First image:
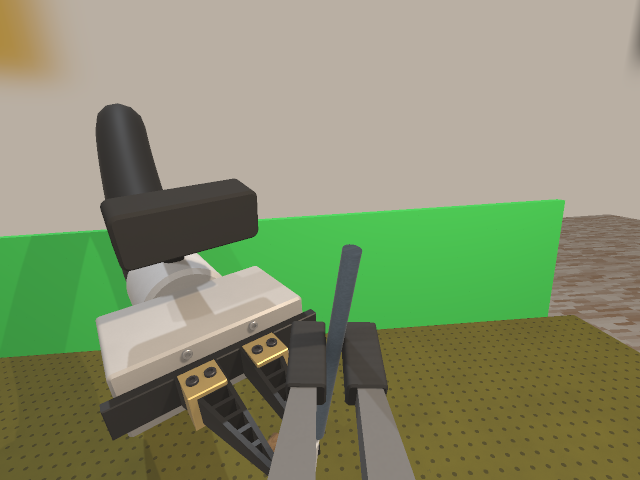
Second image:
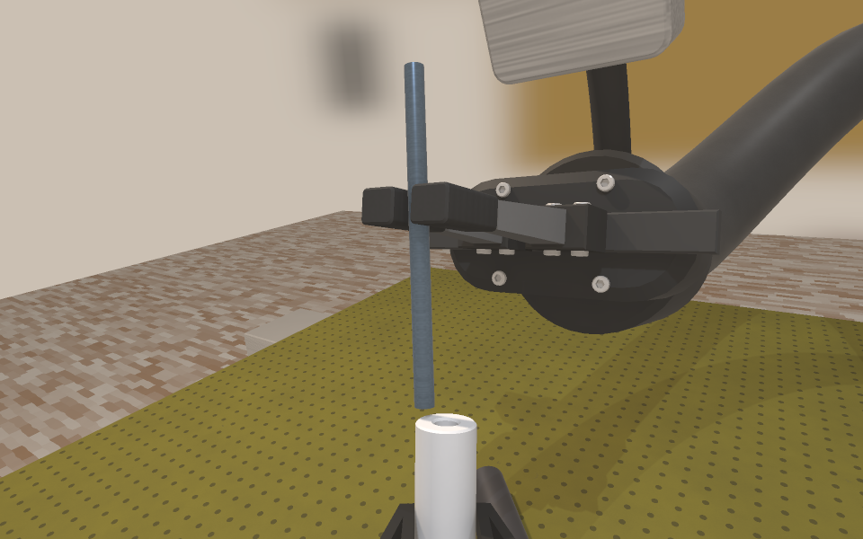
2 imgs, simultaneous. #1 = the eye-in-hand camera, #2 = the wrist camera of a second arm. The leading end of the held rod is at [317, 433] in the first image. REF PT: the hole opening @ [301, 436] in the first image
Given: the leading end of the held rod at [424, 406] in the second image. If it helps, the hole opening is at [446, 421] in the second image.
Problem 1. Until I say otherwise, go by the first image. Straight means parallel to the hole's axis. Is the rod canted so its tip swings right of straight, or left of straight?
Left
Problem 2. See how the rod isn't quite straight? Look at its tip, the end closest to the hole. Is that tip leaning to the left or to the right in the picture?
Left
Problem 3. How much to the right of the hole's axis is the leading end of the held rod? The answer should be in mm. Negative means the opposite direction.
+5.3
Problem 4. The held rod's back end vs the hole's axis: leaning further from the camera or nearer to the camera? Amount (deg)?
Further, 1°
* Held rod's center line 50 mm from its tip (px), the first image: [339, 320]
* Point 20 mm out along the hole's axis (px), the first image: [303, 399]
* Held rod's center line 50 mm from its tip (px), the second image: [417, 162]
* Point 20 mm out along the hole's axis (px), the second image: [447, 320]
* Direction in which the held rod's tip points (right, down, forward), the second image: [0.03, 1.00, -0.03]
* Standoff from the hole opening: 2.1 mm
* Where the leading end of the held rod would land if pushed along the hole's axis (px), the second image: [424, 416]
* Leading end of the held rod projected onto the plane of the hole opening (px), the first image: [317, 436]
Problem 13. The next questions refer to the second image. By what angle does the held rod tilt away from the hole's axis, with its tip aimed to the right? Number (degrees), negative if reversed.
+2
